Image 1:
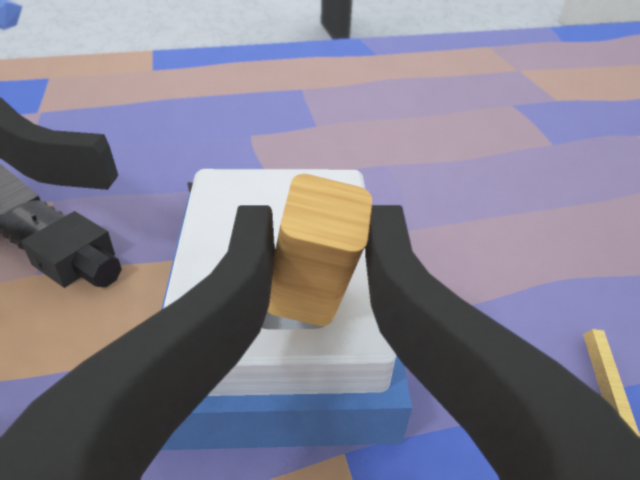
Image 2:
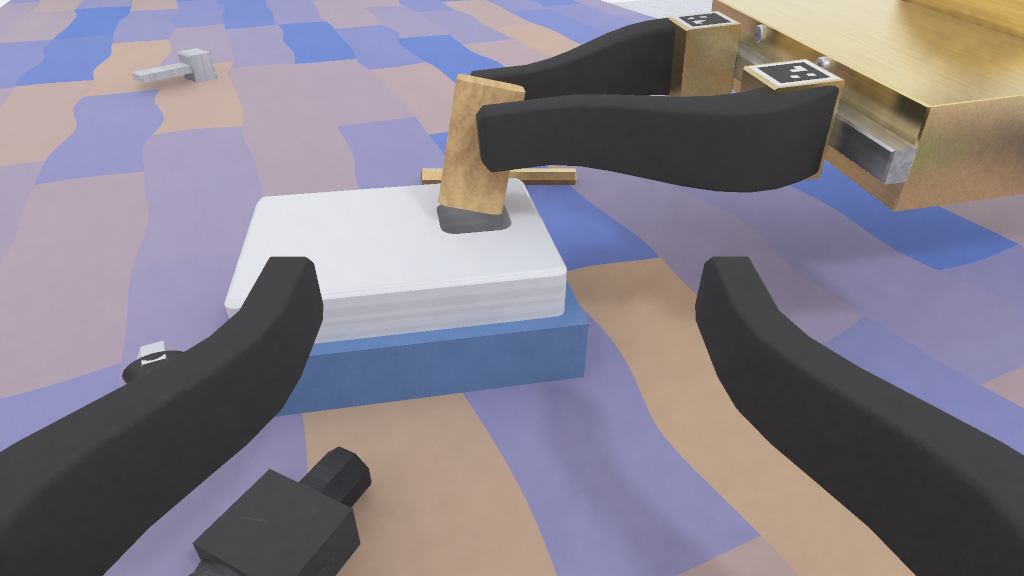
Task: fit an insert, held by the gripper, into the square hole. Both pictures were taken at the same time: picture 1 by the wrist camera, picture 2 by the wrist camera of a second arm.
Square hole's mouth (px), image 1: (292, 299)
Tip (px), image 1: (303, 290)
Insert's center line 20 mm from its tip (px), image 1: (316, 247)
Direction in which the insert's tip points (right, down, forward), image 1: [-0.18, 0.59, 0.79]
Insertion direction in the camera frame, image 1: [-0.04, 0.75, 0.66]
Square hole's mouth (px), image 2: (473, 215)
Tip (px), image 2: (470, 201)
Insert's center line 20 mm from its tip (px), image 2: (482, 133)
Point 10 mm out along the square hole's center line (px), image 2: (472, 183)
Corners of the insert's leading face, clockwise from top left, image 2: (441, 187), (501, 198), (502, 216), (437, 204)
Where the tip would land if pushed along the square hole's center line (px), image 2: (471, 211)
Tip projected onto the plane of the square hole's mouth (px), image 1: (303, 298)
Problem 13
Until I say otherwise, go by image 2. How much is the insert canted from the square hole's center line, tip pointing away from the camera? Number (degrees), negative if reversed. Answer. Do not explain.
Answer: -10
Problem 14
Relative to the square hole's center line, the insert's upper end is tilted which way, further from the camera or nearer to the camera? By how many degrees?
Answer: Further, 10°
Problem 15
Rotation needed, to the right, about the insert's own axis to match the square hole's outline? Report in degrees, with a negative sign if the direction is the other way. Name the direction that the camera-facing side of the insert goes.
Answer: 10
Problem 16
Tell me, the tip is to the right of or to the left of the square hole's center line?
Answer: Left
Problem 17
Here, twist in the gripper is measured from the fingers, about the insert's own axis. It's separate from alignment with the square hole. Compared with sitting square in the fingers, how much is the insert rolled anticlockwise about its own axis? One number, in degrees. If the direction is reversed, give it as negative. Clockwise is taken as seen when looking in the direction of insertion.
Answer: -9
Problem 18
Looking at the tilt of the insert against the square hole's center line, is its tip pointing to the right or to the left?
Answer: Left
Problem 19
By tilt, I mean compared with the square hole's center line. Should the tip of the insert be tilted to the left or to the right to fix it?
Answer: The tip should be tilted to the right.
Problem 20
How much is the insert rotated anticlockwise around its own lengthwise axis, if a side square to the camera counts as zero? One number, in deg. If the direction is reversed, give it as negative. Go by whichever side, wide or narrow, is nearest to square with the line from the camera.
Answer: 1
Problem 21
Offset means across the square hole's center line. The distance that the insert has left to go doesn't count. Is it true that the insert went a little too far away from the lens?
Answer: Yes
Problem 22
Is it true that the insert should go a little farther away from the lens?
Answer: No
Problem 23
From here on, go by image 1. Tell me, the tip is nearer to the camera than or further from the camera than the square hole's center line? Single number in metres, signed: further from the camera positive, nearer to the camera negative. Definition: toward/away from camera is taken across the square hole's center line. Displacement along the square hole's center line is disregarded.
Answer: 0.0003
